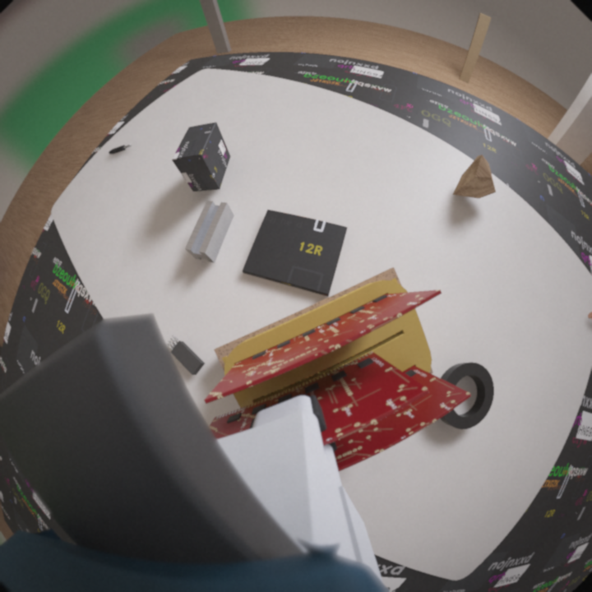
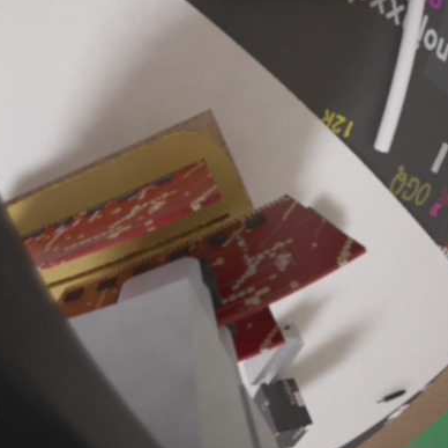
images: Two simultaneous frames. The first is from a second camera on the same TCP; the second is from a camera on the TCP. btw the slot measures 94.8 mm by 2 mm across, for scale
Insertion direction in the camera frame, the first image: [-0.01, 0.02, 1.00]
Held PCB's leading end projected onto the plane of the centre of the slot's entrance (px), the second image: (173, 241)
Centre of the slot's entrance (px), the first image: (330, 369)
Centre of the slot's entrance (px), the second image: (120, 260)
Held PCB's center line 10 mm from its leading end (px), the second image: (173, 258)
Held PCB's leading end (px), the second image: (173, 248)
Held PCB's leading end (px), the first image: (291, 389)
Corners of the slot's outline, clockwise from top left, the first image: (256, 399), (399, 332), (400, 335), (257, 402)
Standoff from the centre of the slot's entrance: 7.3 mm
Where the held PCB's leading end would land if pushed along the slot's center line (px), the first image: (291, 385)

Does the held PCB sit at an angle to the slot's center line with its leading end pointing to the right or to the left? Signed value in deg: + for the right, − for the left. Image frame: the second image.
-0.4
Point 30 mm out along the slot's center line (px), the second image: (106, 296)

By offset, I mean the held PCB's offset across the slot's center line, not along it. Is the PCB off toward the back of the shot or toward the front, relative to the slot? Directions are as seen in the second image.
Toward the front

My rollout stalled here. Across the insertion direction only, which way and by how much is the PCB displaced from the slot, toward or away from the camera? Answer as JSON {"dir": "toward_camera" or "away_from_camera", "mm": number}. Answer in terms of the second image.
{"dir": "toward_camera", "mm": 13.5}
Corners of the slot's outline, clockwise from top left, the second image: (30, 289), (222, 215), (224, 219), (32, 293)
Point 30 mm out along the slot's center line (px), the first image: (341, 386)

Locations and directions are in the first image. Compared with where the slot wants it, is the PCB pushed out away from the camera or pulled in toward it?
Pushed out

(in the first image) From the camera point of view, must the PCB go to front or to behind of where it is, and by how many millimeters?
To front, 2.7 mm
